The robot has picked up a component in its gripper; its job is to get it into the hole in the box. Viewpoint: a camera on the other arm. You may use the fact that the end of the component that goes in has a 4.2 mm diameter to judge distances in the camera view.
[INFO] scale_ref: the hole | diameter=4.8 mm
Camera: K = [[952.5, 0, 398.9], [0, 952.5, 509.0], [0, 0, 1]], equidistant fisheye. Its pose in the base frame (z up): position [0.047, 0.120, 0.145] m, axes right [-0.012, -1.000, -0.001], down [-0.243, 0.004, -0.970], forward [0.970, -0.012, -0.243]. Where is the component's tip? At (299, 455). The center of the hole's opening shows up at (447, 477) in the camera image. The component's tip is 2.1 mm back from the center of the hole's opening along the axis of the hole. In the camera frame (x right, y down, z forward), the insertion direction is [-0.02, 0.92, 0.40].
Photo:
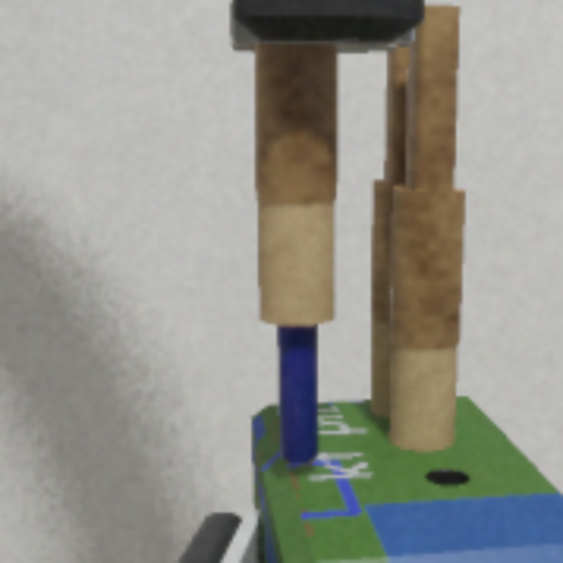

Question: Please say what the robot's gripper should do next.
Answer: Move the component 16.1 mm to the right and 0.6 mm nearer to the camera. Then guide it straight in.
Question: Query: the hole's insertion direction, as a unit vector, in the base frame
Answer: [0.17, 0.02, -0.99]
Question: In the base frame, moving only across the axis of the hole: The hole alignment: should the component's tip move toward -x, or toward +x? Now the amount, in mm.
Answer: -x, 0.4 mm
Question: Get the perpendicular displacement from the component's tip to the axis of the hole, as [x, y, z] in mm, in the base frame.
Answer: [-0.4, -16.1, -0.4]
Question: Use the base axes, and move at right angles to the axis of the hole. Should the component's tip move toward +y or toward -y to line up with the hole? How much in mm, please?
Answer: -y, 16.1 mm
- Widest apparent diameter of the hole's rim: 44 px
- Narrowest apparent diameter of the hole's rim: 16 px
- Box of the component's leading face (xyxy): [280, 448, 318, 462]
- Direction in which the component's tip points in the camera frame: [-0.02, 0.91, 0.41]
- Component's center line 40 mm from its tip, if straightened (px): (298, 76)
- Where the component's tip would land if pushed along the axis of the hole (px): (299, 473)
